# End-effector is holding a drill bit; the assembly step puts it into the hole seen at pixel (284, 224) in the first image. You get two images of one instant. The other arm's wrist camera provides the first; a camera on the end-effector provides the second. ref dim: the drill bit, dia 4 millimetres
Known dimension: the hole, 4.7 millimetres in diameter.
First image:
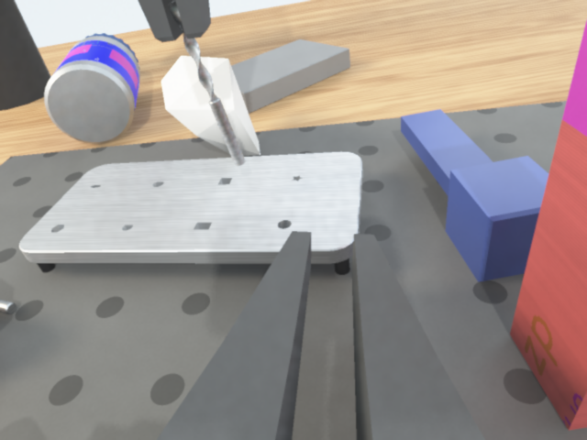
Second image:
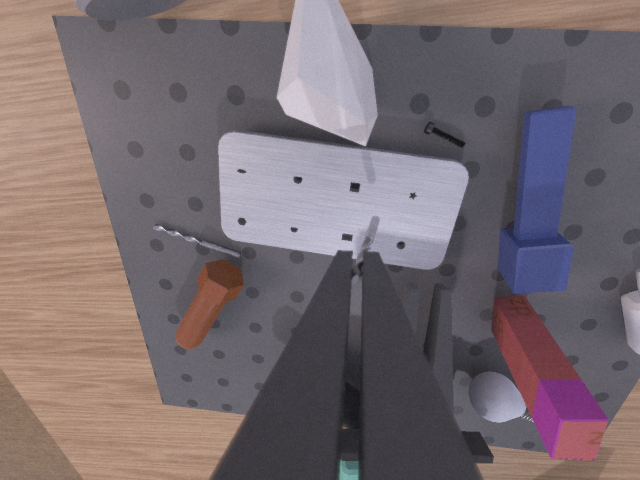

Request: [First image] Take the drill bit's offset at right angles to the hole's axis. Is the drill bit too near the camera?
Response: No
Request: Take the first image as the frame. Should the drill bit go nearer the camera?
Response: Yes
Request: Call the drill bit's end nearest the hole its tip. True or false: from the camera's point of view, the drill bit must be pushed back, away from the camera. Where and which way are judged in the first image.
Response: False
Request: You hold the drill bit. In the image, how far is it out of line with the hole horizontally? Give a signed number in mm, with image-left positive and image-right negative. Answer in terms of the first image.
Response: +10 mm
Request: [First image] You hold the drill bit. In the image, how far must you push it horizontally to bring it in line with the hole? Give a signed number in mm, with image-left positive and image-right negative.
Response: -10 mm
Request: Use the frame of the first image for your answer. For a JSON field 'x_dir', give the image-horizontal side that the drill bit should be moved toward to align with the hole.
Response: right
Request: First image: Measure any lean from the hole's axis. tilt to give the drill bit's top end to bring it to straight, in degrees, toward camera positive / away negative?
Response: +3°
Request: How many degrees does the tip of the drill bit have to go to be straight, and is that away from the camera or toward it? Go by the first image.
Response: 3°, away from the camera
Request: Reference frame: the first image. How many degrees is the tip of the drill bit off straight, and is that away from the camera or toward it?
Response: 3°, toward the camera
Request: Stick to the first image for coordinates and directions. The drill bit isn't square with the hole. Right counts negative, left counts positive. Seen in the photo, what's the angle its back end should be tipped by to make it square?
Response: -8°
